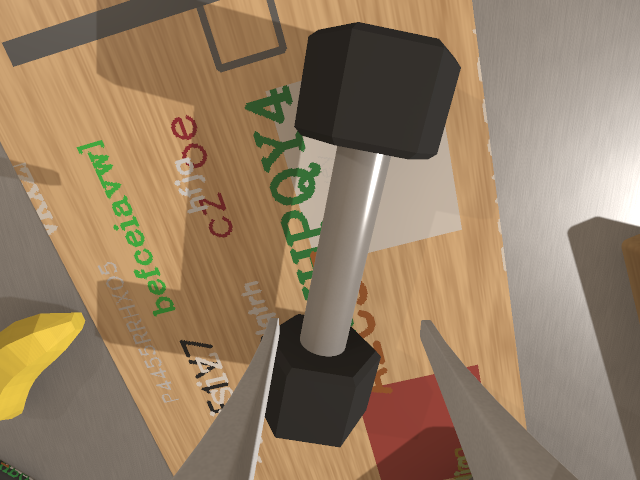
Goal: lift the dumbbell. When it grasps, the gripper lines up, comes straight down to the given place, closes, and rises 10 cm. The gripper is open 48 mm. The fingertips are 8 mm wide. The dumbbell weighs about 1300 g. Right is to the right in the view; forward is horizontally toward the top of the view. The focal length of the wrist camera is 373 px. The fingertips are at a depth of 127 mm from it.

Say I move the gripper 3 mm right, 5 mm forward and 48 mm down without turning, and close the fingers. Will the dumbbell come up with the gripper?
No.

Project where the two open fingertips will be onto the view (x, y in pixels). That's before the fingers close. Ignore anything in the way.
(297, 261) and (401, 263)

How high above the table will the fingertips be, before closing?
36 mm

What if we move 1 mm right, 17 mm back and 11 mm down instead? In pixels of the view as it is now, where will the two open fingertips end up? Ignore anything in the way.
(287, 348) and (413, 350)

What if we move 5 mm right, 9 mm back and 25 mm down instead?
(299, 311) and (415, 313)

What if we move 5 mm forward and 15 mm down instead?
(283, 292) and (411, 294)

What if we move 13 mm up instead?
(275, 348) and (432, 351)
